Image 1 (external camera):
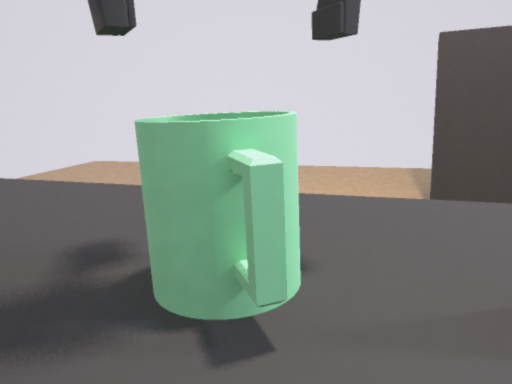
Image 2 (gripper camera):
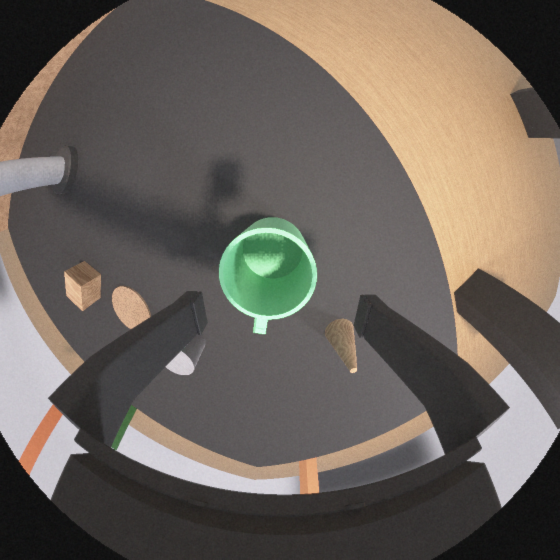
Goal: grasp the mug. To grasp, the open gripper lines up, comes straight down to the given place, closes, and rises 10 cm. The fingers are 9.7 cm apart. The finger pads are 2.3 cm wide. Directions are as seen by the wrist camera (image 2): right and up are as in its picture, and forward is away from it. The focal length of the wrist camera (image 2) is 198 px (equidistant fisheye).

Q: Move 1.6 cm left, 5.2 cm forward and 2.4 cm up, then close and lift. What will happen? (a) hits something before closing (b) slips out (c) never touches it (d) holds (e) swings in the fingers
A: d
